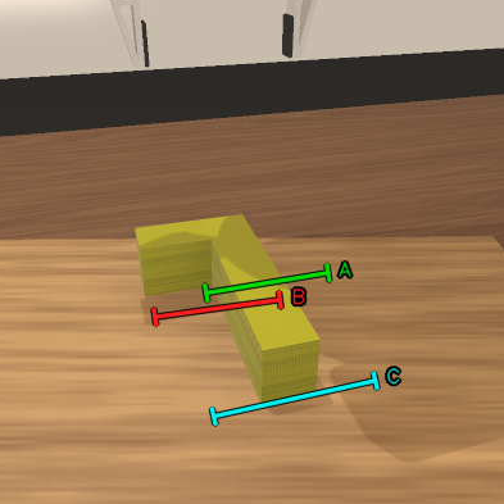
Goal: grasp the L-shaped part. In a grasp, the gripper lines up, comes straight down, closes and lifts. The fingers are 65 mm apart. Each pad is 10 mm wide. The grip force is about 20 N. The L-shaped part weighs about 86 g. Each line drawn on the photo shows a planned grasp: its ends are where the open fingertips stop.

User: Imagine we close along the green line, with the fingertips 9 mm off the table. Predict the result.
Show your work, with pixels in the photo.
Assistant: Open fingertips: (206, 293) and (328, 272)
Way in: clear.
The fingers overlap it by 19 mm from their tips.
Width at the pads: 22 mm
Once gripped, the pads press on it head-on.
Weight: about 86 g
Center of mass: (230, 284), 7 mm horizontally from the middle of where it's gripped
The pads can hold that.
Answer: It's held firmly, and lifts cleanly.
